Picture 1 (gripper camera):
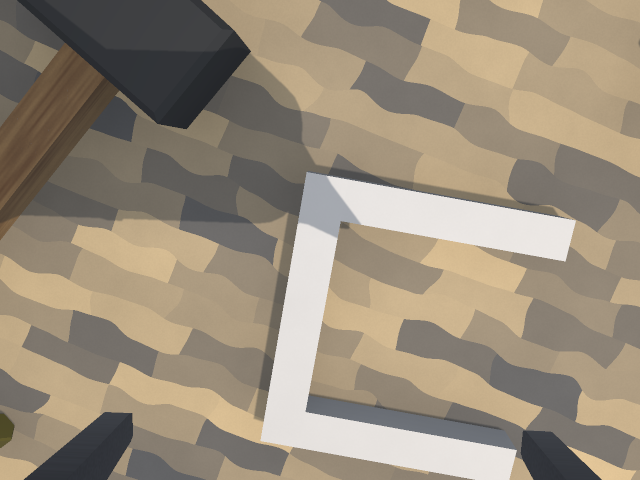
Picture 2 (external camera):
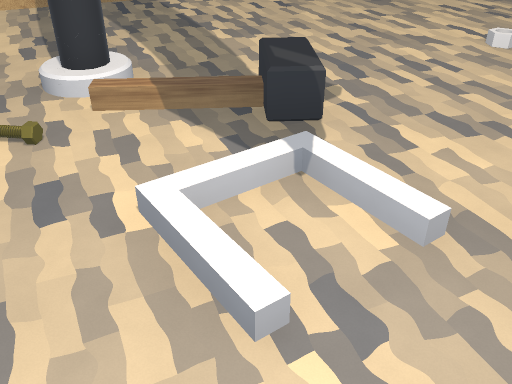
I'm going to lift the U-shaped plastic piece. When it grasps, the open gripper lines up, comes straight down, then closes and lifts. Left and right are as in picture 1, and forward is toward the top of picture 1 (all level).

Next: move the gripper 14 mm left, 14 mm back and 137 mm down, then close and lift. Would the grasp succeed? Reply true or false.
true

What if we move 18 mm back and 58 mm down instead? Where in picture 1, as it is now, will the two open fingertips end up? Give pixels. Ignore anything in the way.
(199, 389) and (459, 400)

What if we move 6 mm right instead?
(158, 424) and (548, 442)
